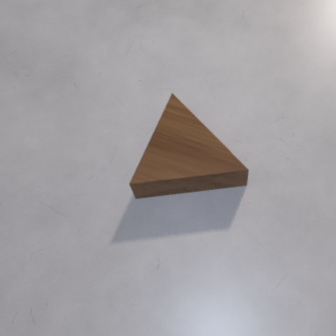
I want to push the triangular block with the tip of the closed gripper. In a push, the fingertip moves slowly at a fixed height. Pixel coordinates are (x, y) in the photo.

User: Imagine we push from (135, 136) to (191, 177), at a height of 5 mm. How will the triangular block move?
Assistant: It slides, and turns counterclockwise by about 35° (seen from above).
